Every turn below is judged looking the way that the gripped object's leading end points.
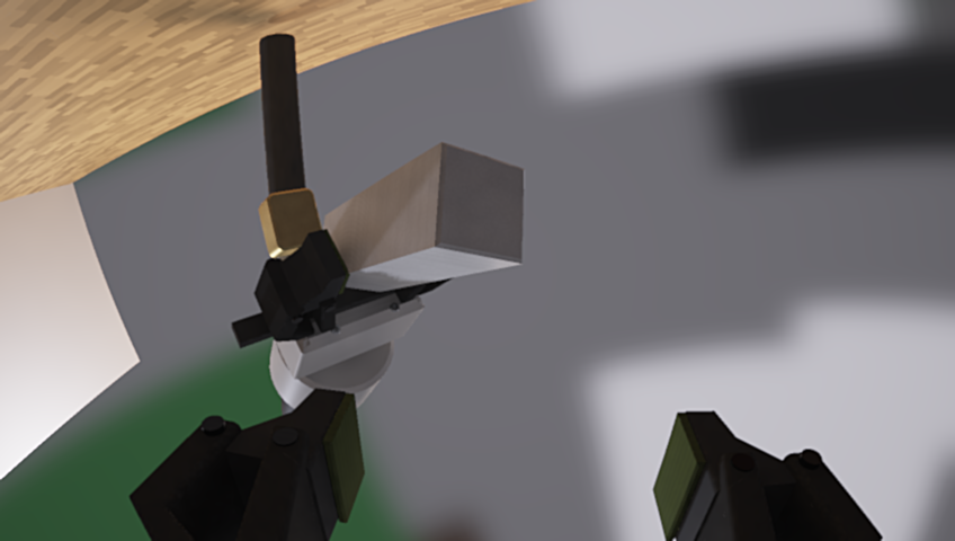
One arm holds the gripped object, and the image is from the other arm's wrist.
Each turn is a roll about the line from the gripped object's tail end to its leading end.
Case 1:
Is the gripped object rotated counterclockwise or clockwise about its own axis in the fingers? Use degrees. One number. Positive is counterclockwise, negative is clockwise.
24

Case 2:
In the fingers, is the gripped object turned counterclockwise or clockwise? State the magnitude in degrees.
Counterclockwise, 24°
